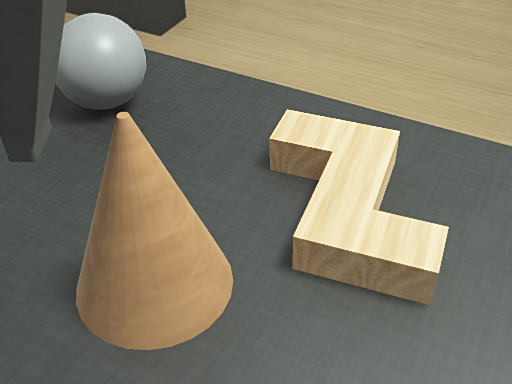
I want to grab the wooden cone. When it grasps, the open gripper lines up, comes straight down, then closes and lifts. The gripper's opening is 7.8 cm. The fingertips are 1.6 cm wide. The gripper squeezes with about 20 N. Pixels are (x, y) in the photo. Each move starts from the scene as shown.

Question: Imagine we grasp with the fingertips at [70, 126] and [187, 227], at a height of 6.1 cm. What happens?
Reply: It's held firmly, and lifts cleanly.

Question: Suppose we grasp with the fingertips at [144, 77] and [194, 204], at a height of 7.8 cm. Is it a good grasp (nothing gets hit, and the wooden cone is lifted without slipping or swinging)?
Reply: No

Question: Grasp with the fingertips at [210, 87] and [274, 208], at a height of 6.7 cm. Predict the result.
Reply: The fingers miss it, and close on air.

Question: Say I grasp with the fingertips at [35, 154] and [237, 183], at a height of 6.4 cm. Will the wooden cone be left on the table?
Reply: No.

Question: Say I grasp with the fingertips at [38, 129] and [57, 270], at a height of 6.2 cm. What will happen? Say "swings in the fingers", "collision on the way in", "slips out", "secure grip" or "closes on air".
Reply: closes on air

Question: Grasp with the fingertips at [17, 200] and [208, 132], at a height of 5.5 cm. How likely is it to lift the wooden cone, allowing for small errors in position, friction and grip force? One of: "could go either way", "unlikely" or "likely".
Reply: could go either way
